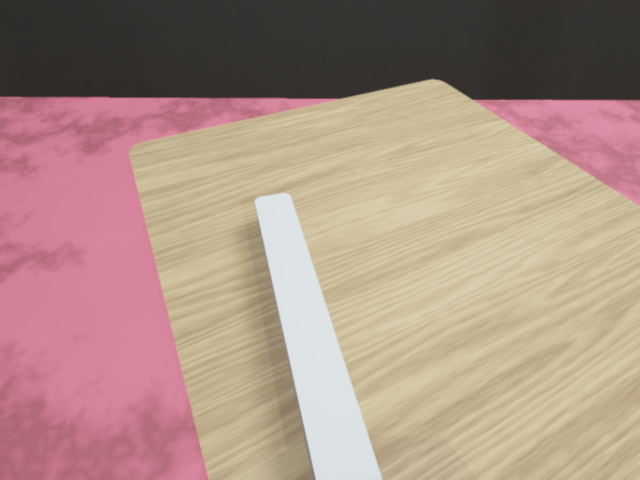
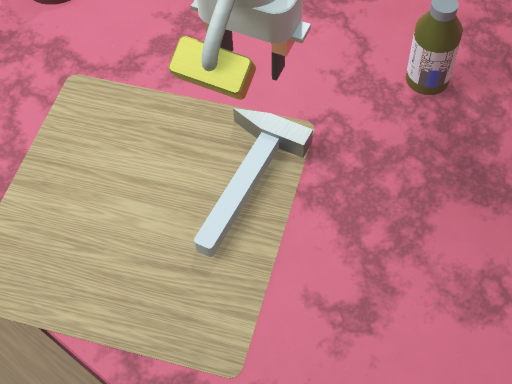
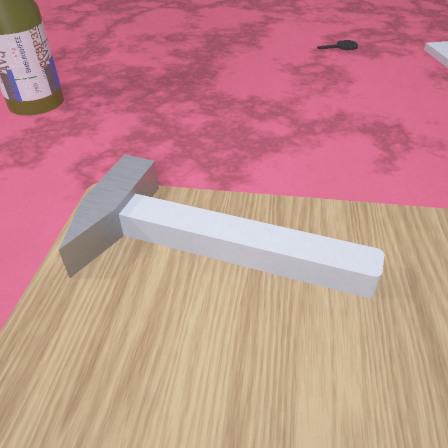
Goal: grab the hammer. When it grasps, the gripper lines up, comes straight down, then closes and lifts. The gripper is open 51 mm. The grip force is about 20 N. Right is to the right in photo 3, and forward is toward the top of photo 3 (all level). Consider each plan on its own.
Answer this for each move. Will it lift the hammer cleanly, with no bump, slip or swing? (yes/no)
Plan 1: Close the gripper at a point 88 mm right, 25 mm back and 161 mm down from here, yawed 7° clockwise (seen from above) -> no
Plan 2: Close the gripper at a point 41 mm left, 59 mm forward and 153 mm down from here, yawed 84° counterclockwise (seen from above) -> no
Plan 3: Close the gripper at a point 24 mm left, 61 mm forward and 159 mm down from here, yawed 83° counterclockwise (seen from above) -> yes
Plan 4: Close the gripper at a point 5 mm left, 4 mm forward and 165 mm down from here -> yes
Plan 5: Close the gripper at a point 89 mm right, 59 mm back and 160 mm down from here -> no
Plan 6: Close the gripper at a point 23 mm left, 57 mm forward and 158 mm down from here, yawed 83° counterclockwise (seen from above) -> yes
